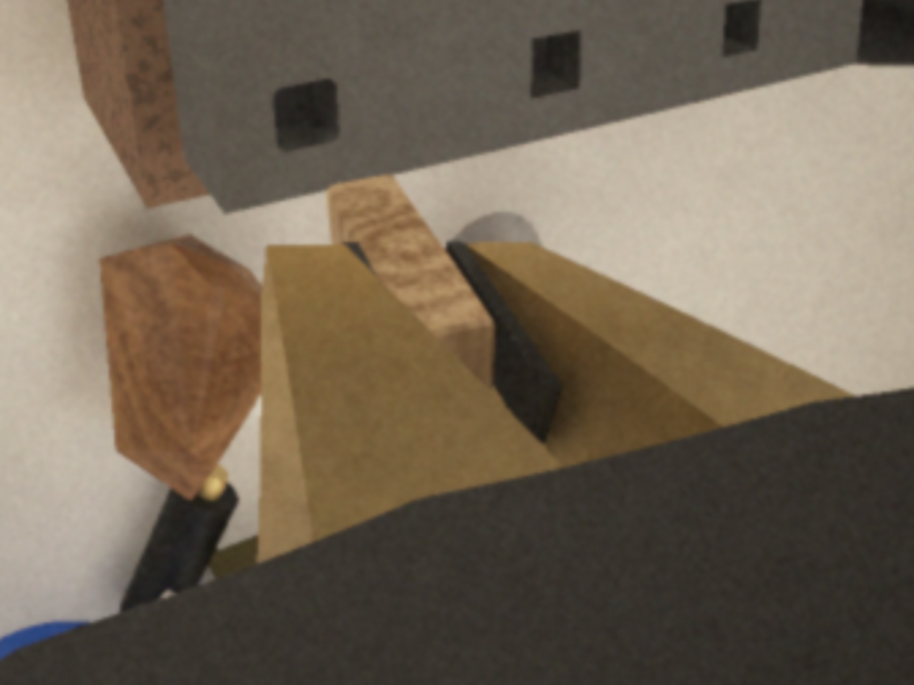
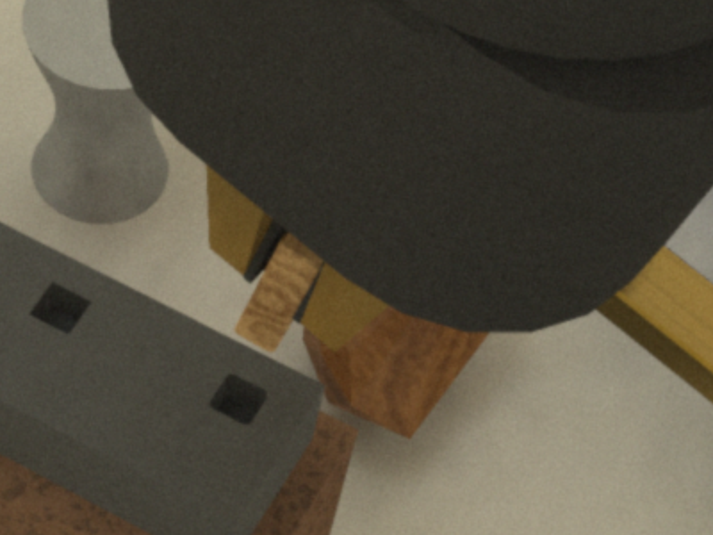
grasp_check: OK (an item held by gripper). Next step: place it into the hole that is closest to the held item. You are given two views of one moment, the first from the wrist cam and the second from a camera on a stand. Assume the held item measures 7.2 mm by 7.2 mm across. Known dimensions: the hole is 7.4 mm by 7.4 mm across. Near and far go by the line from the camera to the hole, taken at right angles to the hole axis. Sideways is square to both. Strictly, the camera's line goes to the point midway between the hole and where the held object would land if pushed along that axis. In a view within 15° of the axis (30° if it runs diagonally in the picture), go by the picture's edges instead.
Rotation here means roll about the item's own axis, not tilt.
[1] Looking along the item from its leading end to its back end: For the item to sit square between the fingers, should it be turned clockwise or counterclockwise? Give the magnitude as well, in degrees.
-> Counterclockwise, 12°
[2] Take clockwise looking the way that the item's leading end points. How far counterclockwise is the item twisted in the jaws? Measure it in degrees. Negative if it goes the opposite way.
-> 12
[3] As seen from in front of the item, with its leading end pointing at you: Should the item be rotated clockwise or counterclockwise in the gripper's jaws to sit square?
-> Counterclockwise
